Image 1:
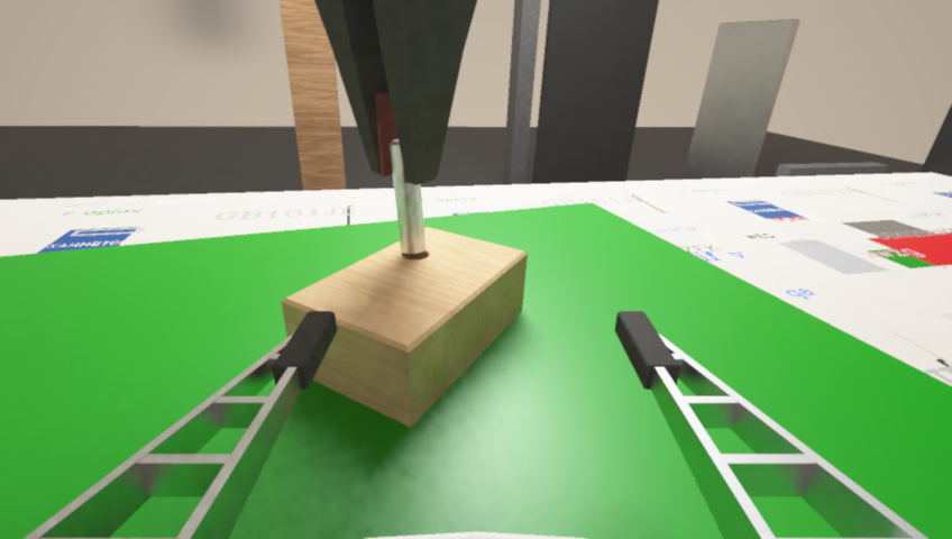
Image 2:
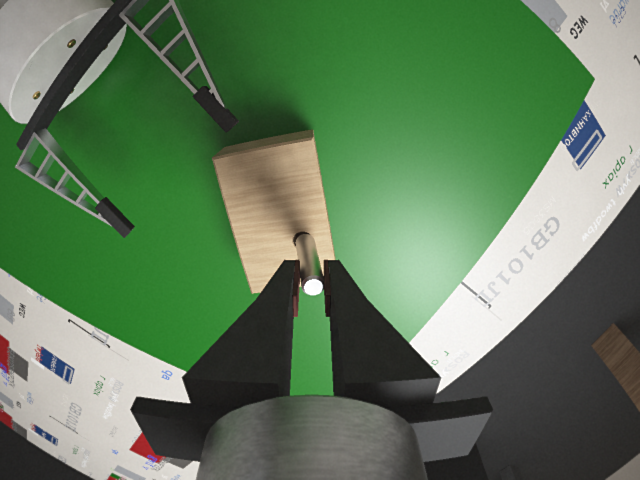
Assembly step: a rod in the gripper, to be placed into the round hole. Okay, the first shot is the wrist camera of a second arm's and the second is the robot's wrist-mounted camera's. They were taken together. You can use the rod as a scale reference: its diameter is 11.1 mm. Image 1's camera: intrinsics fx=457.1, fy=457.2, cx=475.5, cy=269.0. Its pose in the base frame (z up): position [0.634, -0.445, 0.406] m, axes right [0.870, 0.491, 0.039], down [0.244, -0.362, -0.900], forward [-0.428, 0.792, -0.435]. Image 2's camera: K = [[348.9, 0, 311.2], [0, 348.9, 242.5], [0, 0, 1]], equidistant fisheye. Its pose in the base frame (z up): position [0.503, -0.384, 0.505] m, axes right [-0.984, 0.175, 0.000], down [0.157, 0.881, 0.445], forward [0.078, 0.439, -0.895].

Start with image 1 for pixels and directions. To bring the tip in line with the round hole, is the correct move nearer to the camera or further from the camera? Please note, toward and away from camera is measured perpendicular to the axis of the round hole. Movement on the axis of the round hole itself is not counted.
Nearer

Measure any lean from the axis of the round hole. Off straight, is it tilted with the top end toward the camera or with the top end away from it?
Top away

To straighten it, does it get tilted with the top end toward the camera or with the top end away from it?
Top toward

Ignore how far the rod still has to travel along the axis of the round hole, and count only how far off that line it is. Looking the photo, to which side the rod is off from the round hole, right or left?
Left

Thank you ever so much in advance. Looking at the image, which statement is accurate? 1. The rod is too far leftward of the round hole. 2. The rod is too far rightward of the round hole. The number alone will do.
1

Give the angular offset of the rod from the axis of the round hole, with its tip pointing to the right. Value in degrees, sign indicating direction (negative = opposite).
4

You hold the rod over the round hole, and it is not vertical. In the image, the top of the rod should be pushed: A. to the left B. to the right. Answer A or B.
B
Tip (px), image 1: (413, 252)
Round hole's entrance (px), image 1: (415, 254)
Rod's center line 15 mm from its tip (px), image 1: (410, 219)
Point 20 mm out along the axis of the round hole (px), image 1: (415, 210)
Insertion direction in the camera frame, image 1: [-0.04, 0.90, 0.44]
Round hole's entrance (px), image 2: (302, 241)
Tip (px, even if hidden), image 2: (305, 241)
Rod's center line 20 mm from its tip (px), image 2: (308, 258)
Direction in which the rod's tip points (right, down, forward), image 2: [-0.10, -0.44, 0.89]
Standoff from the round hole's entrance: 0.6 mm
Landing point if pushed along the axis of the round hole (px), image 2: (305, 241)
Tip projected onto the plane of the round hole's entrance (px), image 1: (413, 253)

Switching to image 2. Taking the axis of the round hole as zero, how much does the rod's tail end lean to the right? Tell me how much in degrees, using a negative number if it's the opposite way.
6
